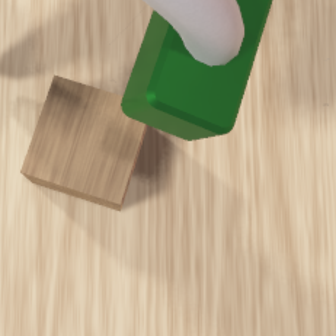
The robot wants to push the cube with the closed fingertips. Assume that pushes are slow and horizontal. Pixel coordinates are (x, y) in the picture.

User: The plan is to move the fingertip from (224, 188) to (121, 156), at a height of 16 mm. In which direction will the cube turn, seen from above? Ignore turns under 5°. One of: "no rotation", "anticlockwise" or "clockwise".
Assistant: no rotation
